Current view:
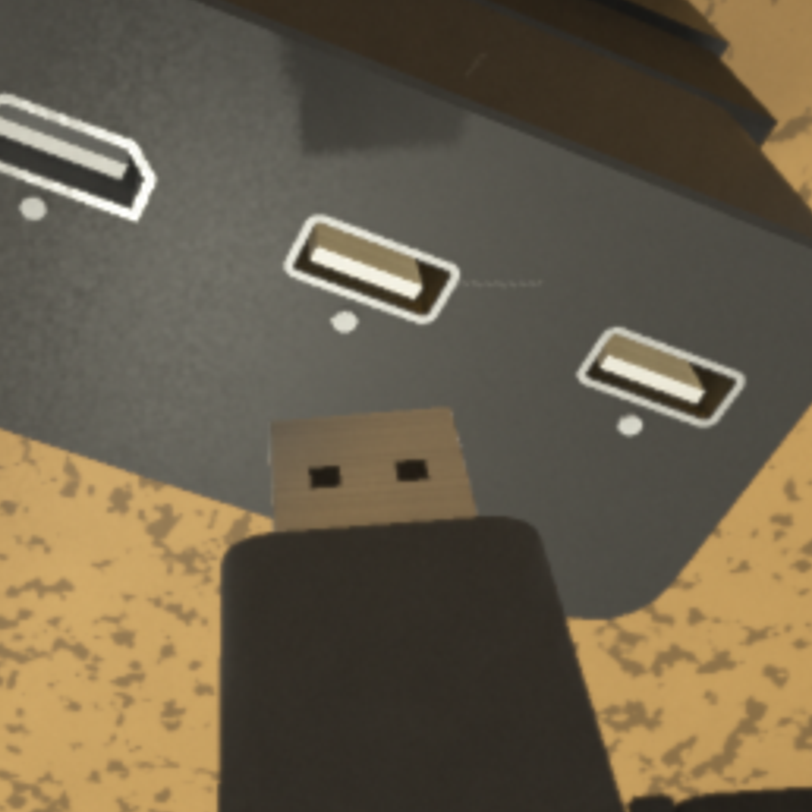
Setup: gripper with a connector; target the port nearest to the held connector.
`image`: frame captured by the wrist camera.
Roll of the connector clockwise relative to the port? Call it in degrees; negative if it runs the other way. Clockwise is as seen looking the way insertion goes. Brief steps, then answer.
Across its leading end, its midline runs from (270, 445) to (452, 431)
Matched to the port, that would run from (278, 409) to (442, 466)
So it's rolled about 29° anticlockwise
Answer: -29
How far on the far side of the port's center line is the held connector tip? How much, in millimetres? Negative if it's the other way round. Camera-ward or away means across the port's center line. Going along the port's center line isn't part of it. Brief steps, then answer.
Leading end at (361, 438), port at (372, 270)
Gap along the axis ≈ 20.8 mm
Pushed straight in, it lands at (337, 263)
Its miss has a component of 11.6 px nearer to the camera
Scale that way ≈ 10.31 px/mm
Offset = 11.6 / 10.31 = 1.1 mm
Answer: -1.1
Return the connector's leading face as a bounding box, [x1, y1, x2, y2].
[267, 404, 453, 472]
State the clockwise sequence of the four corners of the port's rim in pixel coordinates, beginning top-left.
(315, 219), (454, 271), (426, 318), (290, 268)
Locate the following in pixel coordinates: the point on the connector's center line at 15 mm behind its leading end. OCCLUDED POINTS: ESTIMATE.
(388, 627)
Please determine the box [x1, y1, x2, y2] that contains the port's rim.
[290, 219, 454, 318]
